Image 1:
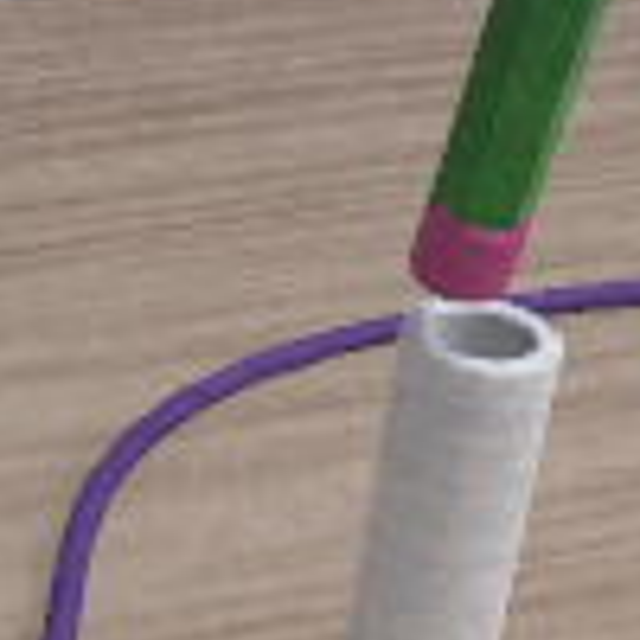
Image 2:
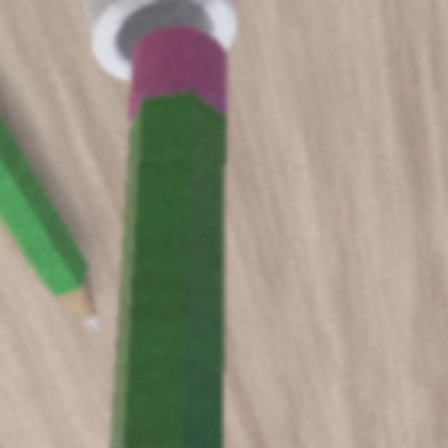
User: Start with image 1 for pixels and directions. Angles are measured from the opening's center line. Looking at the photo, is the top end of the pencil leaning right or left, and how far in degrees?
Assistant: Right, 6.4°

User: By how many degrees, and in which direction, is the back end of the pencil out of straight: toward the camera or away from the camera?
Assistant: 10.2°, toward the camera

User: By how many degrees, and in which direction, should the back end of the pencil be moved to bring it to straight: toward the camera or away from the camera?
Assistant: 10.2°, away from the camera

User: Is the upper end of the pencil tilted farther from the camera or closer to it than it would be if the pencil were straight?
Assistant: closer

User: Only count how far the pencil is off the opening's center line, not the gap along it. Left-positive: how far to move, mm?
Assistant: -3.5 mm

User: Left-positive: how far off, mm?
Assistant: 3.5 mm

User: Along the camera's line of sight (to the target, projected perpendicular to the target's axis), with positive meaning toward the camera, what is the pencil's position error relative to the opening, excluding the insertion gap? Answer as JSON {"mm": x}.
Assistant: {"mm": 1.2}

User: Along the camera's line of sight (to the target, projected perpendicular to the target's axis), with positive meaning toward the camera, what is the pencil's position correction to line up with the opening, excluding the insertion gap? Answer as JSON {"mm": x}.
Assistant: {"mm": -1.2}

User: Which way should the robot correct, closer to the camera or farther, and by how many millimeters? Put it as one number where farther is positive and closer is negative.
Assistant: +1.2 mm
